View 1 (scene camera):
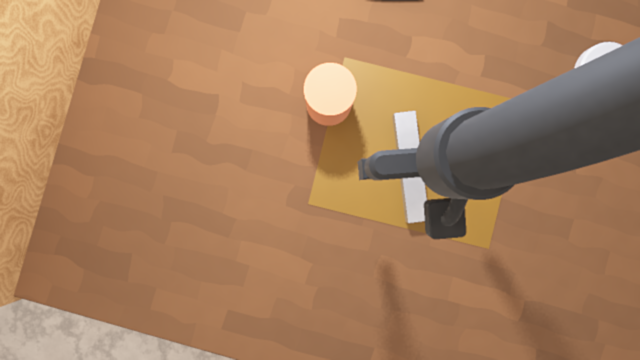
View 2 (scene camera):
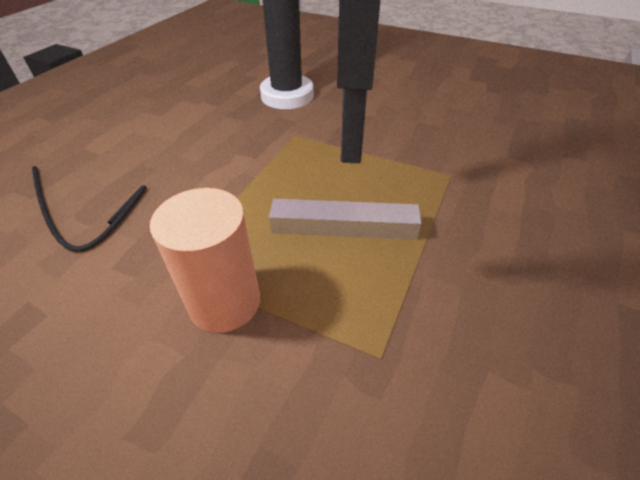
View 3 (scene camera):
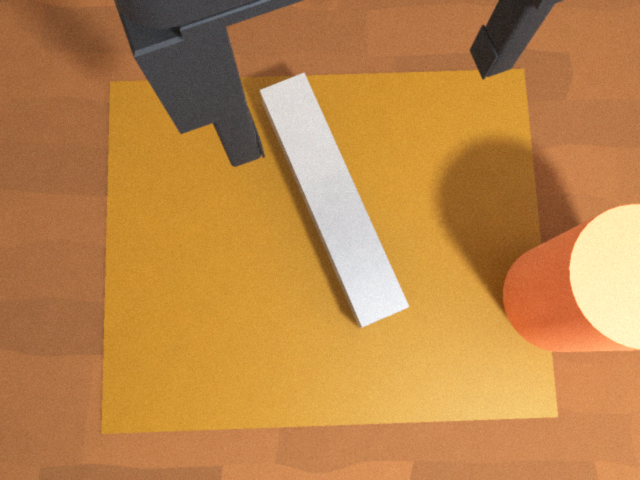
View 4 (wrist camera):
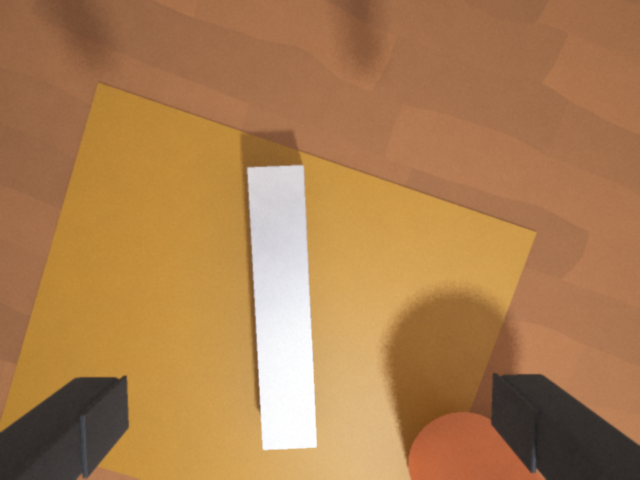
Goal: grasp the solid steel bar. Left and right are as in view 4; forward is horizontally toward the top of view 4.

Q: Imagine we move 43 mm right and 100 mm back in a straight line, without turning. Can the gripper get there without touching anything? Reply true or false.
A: true
